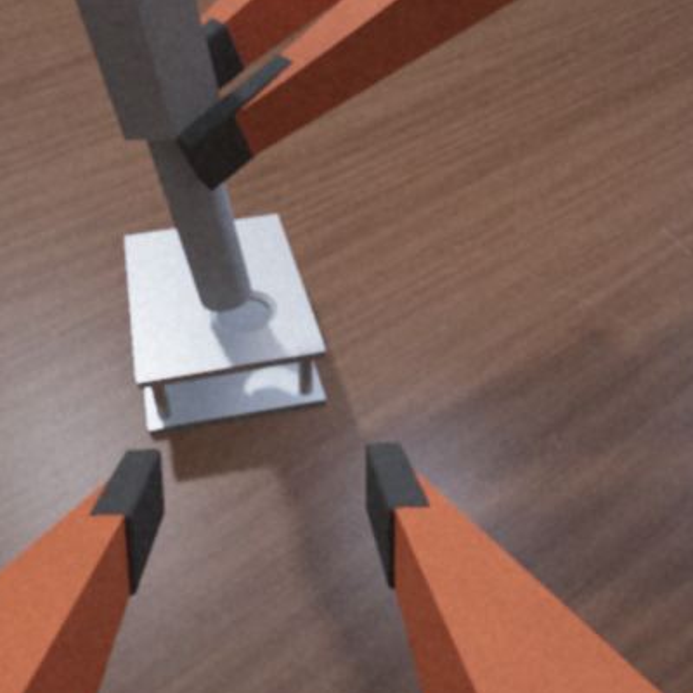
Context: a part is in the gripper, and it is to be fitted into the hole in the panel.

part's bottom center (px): [226, 294]
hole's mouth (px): [243, 310]
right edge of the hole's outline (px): [271, 307]
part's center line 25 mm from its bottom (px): [206, 230]
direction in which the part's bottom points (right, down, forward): [0.18, 0.70, 0.69]
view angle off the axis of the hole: 51 deg
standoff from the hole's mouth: 8.0 mm
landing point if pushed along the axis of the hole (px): [228, 313]
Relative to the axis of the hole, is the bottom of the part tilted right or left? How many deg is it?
8 deg right
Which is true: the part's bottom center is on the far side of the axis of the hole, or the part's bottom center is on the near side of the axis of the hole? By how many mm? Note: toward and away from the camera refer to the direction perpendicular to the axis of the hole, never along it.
0.8 mm to the near side
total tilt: 8 deg
